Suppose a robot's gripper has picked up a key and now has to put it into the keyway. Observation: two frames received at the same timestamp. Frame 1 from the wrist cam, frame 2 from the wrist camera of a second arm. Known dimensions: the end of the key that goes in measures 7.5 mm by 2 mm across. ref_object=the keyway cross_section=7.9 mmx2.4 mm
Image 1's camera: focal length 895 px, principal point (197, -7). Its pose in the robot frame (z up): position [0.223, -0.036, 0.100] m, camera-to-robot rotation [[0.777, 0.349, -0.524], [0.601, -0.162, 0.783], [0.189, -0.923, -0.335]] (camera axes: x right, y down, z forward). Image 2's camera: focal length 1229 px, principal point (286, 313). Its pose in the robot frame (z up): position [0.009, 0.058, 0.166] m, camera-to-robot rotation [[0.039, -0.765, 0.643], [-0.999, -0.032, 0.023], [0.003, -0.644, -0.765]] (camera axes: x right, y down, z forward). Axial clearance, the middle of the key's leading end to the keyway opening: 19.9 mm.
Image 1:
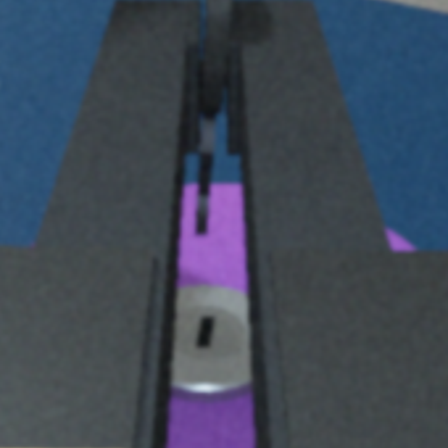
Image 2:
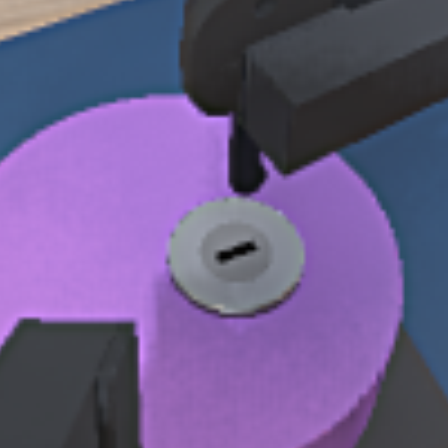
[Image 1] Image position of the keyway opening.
(205, 331)

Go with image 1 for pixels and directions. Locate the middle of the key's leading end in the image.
(200, 231)

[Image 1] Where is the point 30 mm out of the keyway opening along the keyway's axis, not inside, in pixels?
(208, 172)

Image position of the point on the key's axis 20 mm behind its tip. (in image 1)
(208, 118)

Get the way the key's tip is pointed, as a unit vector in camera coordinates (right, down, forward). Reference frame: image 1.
[-0.06, 0.95, 0.32]

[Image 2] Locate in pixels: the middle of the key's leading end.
(249, 190)

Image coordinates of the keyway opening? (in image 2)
(236, 252)

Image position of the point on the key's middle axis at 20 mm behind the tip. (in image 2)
(253, 111)

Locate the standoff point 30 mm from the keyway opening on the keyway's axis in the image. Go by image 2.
(245, 151)

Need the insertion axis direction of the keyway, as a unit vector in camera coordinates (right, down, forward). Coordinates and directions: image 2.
[-0.08, 0.51, 0.86]

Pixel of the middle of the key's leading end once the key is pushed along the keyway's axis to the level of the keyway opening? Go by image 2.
(242, 254)

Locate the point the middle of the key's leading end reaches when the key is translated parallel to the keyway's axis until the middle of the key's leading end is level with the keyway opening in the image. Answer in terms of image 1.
(199, 335)

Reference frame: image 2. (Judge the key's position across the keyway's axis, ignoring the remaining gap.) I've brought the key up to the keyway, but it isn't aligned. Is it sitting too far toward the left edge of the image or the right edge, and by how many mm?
The right edge, 1 mm

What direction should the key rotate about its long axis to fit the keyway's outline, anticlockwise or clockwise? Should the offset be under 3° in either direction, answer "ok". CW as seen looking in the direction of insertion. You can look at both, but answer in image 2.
Clockwise

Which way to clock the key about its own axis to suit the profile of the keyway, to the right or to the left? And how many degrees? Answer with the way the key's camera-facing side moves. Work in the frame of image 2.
Left, 7°

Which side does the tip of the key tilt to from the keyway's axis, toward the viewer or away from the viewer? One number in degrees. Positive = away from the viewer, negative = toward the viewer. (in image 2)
-2

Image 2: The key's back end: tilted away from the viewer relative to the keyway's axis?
Yes

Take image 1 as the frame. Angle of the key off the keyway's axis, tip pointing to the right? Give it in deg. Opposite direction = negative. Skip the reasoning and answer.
-3

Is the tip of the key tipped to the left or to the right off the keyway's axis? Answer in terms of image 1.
Left
